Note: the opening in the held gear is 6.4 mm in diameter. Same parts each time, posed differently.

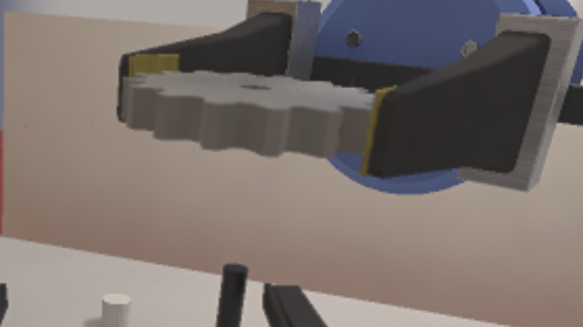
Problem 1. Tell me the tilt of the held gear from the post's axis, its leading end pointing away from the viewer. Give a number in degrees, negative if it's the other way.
3
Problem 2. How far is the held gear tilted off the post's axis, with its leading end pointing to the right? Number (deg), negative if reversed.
0
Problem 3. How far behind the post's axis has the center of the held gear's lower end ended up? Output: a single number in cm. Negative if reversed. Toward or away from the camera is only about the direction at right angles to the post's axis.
0.12
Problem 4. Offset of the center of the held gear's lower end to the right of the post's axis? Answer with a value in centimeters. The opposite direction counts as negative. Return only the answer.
-0.09
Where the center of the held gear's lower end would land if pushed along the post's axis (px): [232, 265]
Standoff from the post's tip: 3.01 cm

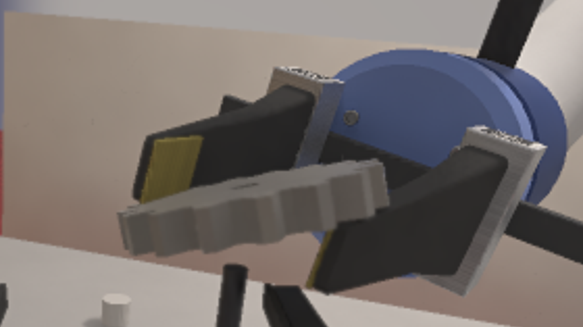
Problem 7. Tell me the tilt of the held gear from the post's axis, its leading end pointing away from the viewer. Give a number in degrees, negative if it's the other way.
-7
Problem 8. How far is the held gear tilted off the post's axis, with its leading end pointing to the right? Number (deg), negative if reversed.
18
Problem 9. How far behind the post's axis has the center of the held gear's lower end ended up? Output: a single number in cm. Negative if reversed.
-0.44
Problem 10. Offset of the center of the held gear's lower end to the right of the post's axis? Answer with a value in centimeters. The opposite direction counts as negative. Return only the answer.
0.19
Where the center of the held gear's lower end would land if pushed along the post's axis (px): [244, 275]
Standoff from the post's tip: 1.13 cm

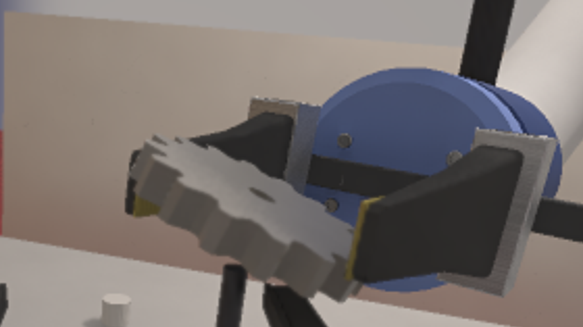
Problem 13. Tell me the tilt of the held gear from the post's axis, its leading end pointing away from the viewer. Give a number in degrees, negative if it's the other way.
1
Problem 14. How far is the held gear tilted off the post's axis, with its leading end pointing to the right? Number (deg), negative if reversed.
-21
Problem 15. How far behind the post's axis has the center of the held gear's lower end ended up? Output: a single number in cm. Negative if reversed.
-0.12
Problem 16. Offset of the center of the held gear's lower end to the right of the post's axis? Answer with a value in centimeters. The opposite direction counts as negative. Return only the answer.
0.04
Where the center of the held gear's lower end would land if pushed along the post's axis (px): [237, 269]
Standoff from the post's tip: 0.95 cm

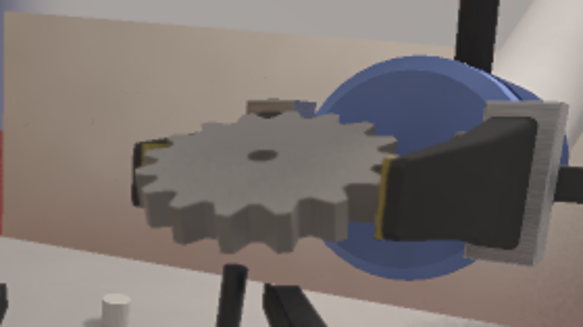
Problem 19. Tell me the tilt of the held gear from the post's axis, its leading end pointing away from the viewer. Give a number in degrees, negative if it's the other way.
14
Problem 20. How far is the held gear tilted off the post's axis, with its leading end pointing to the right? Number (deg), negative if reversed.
10
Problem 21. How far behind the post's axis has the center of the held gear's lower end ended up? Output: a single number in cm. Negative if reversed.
0.25
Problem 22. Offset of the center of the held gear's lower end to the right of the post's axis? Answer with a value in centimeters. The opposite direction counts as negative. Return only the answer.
0.37
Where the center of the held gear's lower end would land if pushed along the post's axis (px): [253, 266]
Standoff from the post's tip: 1.72 cm

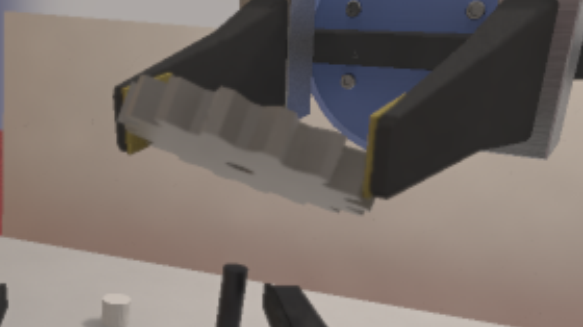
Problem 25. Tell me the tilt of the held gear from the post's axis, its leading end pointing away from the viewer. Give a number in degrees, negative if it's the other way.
-19
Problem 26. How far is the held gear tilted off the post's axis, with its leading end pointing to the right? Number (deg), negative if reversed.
-14
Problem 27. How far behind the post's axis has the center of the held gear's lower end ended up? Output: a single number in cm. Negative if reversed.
-0.33
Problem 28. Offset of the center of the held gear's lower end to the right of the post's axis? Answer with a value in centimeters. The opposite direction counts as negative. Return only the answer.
-0.19
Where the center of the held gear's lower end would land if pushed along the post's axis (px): [226, 271]
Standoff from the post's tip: 2.23 cm

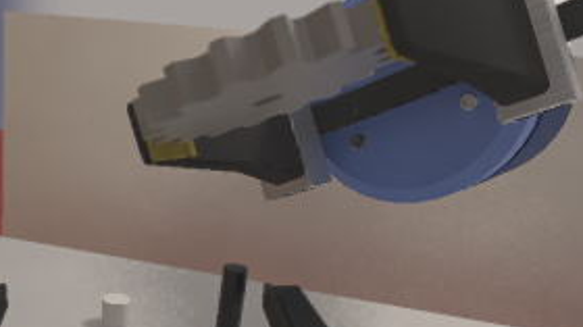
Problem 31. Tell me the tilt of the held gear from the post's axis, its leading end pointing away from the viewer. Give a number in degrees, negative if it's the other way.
-16
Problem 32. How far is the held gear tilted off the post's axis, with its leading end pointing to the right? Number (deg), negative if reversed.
25
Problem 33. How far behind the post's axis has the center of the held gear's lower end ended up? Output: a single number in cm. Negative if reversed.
0.29
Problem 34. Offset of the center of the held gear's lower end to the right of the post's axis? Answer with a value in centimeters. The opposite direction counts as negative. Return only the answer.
0.18
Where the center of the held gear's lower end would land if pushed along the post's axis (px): [244, 264]
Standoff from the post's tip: 3.56 cm

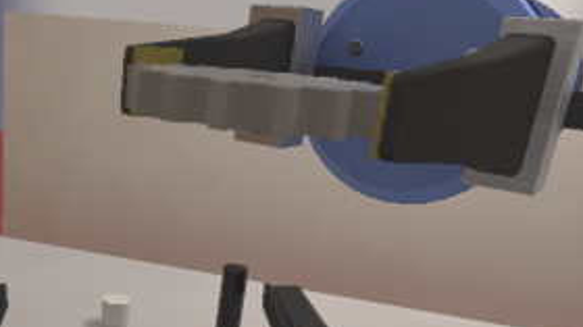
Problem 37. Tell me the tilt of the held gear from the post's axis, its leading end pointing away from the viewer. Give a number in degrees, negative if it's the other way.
0
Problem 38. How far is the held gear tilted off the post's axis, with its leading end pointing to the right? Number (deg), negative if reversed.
0
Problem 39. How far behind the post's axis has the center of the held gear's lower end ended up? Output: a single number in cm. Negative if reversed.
0.00
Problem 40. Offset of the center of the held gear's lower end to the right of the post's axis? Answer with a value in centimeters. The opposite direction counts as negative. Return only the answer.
0.00
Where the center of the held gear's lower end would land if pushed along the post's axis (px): [235, 267]
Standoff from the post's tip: 3.24 cm

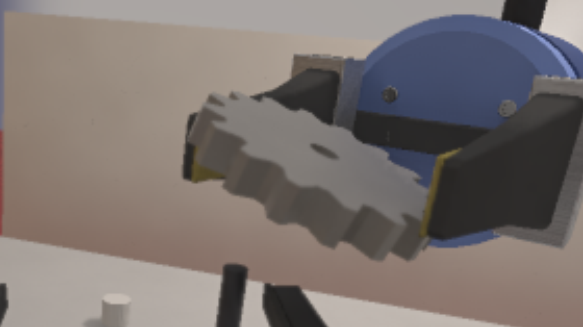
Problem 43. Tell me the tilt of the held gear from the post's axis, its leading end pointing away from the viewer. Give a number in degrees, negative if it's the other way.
8
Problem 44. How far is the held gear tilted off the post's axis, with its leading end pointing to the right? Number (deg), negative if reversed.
-18
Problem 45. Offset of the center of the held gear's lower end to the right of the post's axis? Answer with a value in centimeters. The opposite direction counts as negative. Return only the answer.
1.19
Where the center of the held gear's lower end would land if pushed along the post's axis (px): [291, 271]
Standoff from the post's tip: 1.94 cm
